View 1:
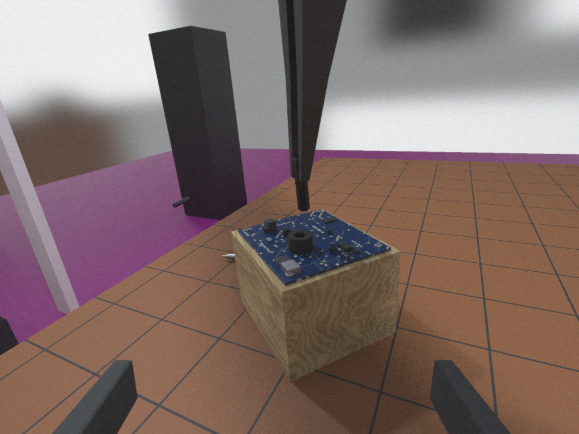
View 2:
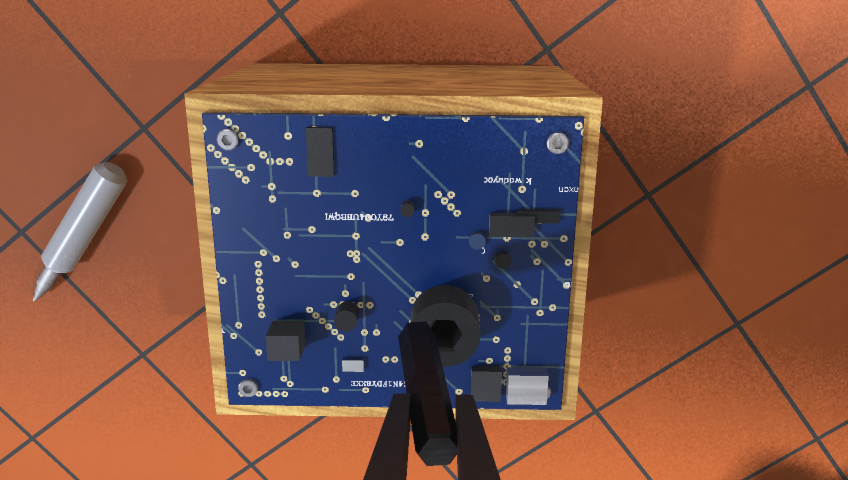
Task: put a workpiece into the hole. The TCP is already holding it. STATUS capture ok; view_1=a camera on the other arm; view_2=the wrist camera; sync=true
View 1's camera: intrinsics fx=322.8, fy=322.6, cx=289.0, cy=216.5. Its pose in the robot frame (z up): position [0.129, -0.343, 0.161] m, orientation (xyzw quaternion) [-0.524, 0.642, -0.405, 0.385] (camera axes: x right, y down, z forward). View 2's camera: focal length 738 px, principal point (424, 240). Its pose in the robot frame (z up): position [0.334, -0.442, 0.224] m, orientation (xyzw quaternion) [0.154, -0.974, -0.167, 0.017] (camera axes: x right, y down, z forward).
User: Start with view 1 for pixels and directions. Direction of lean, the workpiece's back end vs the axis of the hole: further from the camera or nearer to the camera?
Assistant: nearer
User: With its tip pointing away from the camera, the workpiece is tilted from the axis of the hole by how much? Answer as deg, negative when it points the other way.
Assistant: 10
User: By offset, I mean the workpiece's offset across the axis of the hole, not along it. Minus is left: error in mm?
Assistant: 3.4 mm
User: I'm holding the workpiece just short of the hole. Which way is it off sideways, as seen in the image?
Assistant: Right.
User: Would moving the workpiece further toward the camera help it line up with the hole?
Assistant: Yes
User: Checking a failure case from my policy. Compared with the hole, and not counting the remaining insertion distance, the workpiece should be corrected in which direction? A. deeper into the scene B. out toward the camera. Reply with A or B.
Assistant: B
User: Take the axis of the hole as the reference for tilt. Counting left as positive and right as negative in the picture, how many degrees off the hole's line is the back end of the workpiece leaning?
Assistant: 2°
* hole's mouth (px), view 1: (300, 234)
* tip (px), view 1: (304, 209)
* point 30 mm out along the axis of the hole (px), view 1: (297, 188)
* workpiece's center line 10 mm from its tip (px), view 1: (302, 195)
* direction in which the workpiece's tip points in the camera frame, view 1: [0.11, 0.85, 0.52]
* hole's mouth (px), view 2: (444, 335)
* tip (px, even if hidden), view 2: (416, 334)
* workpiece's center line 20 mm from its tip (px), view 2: (428, 395)
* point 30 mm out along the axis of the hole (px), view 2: (446, 408)
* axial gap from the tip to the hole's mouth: 13.5 mm
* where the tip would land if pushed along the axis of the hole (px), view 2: (418, 306)
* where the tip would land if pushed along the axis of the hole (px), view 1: (305, 228)
